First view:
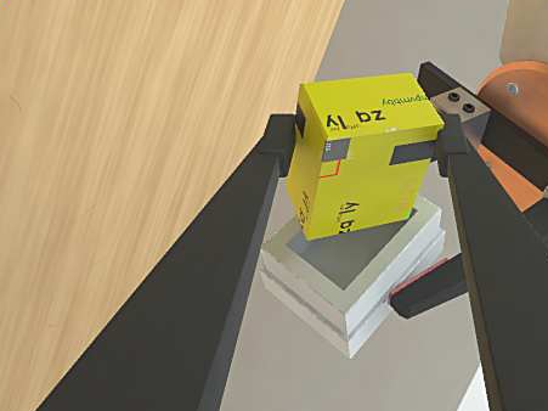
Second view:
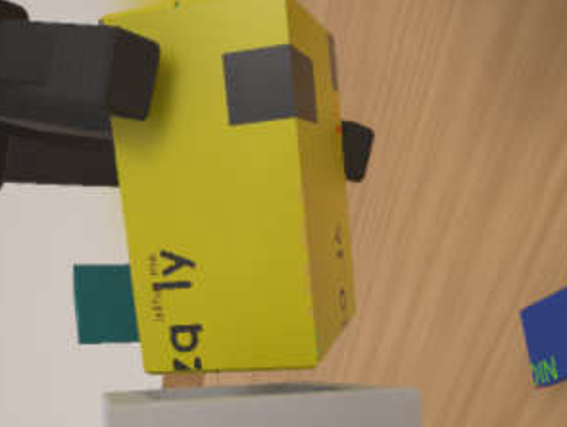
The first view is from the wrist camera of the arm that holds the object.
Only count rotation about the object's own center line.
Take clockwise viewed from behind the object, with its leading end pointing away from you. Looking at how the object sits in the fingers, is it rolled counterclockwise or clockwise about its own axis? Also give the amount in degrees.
counterclockwise, 23 degrees
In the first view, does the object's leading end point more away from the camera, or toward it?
away
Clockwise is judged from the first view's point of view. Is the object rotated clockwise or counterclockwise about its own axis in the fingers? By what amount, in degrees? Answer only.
counterclockwise, 23 degrees
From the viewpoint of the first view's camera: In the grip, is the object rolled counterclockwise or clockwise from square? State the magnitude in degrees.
counterclockwise, 23 degrees
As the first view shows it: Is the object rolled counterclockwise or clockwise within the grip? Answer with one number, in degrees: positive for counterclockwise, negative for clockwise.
23
